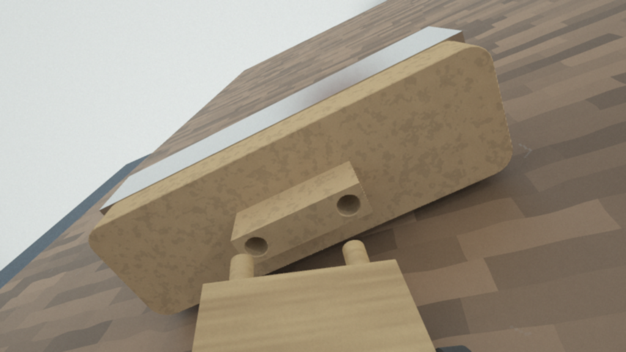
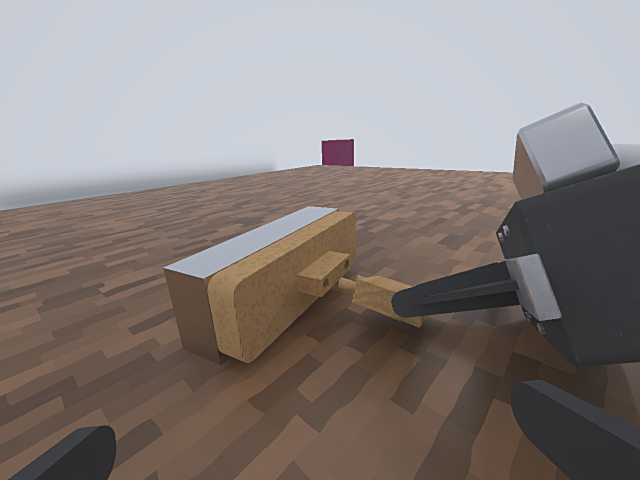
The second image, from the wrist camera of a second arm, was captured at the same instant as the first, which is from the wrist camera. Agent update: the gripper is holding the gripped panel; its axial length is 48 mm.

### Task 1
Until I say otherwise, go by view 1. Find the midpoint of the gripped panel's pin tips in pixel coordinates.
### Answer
(298, 253)
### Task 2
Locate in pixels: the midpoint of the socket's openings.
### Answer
(301, 226)
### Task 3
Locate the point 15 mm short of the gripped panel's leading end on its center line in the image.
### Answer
(304, 297)
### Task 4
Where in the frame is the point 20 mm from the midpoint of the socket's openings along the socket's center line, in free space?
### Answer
(306, 271)
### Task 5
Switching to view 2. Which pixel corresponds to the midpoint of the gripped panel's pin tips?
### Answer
(348, 280)
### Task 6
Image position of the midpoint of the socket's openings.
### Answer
(336, 274)
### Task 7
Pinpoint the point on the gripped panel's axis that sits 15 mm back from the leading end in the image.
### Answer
(371, 288)
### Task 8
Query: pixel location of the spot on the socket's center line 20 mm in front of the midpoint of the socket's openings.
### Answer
(366, 279)
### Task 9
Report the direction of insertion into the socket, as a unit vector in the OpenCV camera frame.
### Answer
[-0.87, -0.14, 0.47]
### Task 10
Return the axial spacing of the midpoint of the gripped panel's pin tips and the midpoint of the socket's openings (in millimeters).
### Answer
9 mm
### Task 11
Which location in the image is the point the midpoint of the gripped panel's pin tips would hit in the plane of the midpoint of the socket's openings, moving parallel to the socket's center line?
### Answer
(335, 278)
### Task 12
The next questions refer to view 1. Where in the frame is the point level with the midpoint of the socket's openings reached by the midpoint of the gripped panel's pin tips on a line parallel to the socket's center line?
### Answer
(297, 234)
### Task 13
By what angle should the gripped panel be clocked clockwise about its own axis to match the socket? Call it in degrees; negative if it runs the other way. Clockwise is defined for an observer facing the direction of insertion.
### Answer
-22
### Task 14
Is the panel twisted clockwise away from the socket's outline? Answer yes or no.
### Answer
Yes
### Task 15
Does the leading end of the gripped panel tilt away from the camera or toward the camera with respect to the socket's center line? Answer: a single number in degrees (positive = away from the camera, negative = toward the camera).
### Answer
-8
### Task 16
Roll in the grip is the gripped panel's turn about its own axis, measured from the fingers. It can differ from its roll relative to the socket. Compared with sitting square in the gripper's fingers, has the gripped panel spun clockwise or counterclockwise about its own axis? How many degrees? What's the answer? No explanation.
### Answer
Clockwise, 1°
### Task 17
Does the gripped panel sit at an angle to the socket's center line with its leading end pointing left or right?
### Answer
Left
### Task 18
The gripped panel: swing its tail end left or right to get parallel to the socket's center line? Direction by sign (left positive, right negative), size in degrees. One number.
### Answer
2
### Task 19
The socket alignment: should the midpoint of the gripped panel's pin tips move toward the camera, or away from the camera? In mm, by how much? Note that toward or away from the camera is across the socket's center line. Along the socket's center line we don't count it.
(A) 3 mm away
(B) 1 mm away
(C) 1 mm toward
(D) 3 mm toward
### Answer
D
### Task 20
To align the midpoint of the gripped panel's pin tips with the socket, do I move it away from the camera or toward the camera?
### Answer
Toward
